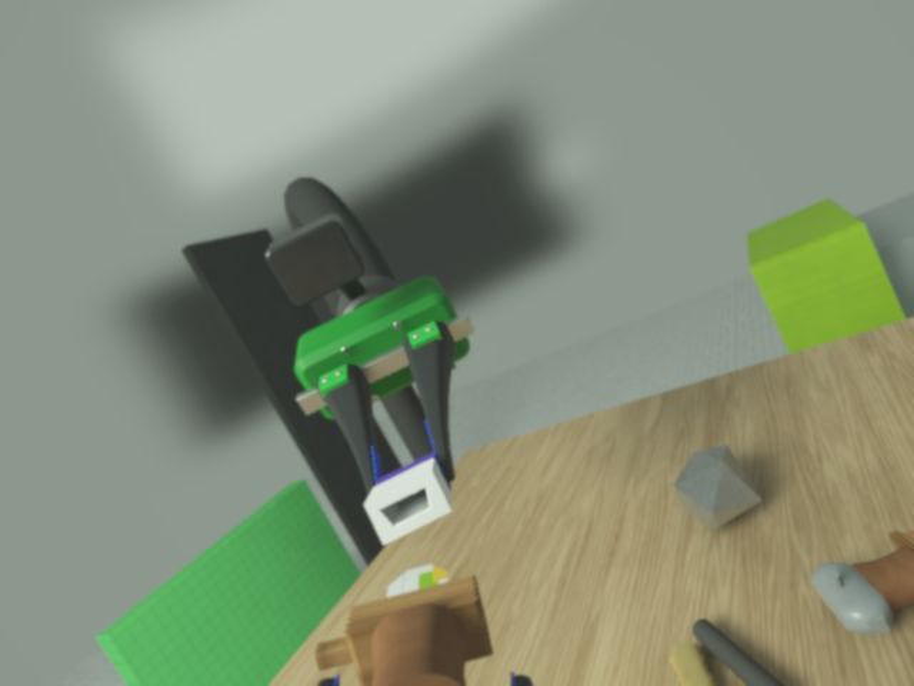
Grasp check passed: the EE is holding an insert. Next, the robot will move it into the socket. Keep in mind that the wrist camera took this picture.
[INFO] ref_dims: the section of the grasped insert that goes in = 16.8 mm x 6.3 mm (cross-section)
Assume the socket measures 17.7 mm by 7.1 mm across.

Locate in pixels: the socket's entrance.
(407, 508)

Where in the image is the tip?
(420, 571)

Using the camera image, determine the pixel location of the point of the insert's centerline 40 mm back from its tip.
(419, 672)

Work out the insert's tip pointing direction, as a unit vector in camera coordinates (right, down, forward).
[-0.07, -0.12, 0.99]

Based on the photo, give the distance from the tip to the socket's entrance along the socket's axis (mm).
29.7 mm

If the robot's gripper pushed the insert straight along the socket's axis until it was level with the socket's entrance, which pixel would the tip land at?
(425, 535)

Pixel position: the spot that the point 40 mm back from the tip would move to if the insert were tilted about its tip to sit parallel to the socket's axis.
(409, 650)

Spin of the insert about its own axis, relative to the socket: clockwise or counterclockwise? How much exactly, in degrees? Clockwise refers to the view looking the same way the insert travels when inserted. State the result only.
Clockwise, 13°

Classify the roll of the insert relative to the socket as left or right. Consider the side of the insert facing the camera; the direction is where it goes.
Right

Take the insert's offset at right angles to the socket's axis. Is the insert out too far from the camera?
Yes

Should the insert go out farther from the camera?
No

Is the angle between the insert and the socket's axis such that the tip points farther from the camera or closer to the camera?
Closer

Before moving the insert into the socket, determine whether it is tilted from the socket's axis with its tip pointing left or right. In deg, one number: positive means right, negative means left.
-4

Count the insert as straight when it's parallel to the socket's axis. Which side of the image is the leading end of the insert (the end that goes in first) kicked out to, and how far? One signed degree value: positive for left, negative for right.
4°
